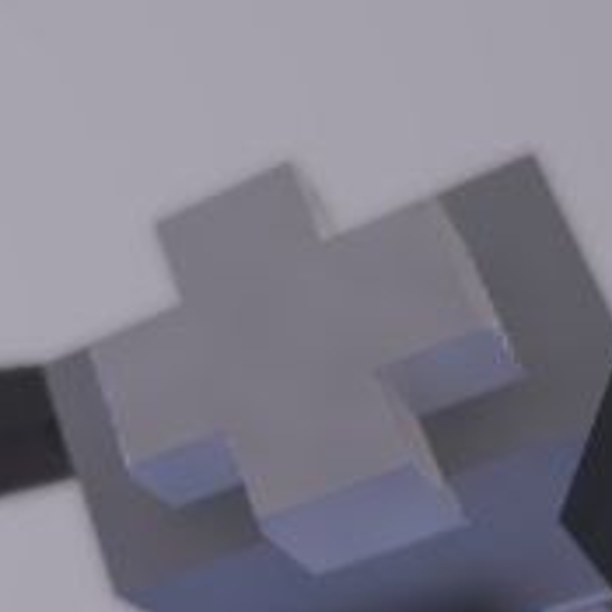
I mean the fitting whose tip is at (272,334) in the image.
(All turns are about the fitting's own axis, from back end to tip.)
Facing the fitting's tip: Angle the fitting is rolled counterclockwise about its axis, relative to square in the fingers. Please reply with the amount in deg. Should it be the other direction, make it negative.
8.3

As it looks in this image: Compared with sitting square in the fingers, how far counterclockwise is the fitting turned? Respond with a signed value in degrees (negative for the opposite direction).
8.3

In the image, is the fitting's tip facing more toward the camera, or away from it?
toward
